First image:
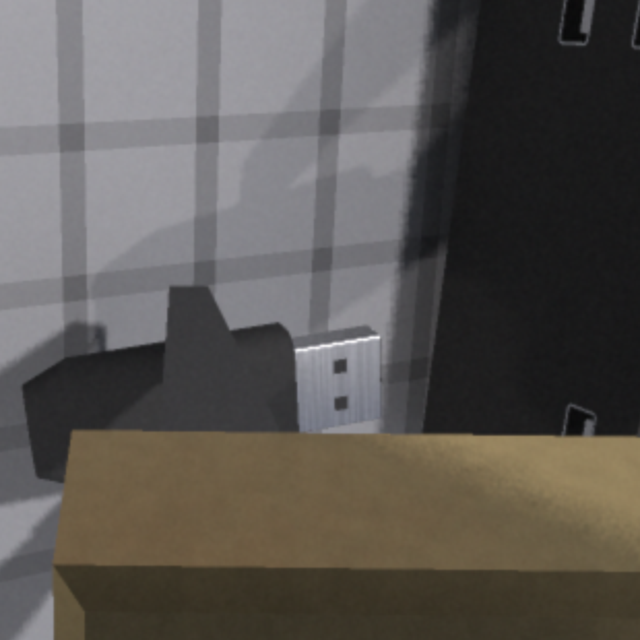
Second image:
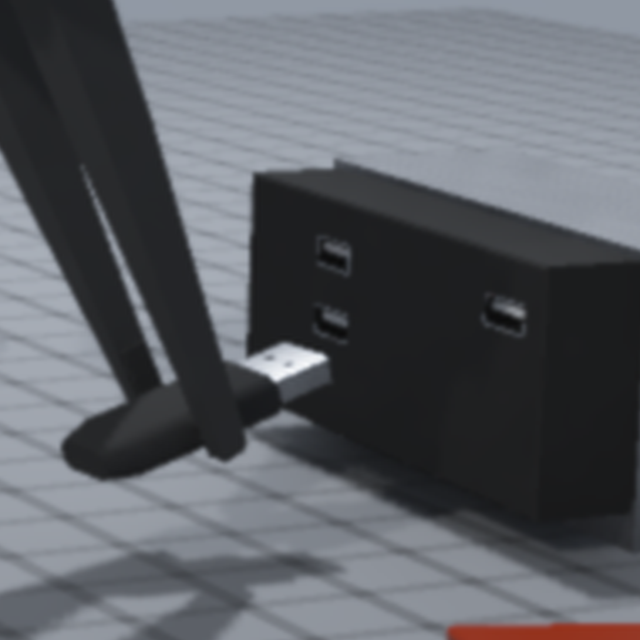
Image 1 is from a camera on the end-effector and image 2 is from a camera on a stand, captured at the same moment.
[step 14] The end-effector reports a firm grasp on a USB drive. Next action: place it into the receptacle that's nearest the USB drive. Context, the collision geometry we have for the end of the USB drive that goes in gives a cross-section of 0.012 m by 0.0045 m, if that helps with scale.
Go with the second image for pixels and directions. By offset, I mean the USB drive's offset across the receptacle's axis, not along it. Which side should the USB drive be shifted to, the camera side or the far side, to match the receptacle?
The camera side, 13 mm.
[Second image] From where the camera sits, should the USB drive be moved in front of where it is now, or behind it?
in front
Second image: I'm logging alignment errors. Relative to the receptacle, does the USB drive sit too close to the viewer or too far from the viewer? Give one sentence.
It sits too far from the viewer.
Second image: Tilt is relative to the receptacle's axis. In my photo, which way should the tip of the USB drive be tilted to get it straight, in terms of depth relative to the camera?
Toward the camera
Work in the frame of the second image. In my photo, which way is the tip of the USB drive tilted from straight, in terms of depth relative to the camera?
Away from the camera
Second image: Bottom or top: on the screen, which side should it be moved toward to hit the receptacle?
top
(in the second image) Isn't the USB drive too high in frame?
No
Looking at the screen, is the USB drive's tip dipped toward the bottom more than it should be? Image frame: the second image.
No
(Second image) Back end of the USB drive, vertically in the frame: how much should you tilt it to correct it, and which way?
17°, up
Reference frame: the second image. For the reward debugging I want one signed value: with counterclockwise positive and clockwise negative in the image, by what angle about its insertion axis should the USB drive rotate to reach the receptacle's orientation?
3°
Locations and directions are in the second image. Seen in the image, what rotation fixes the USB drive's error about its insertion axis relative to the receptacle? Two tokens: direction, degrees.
anticlockwise 3
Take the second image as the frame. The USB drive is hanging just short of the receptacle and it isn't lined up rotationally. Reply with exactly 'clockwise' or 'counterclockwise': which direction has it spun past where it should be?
clockwise
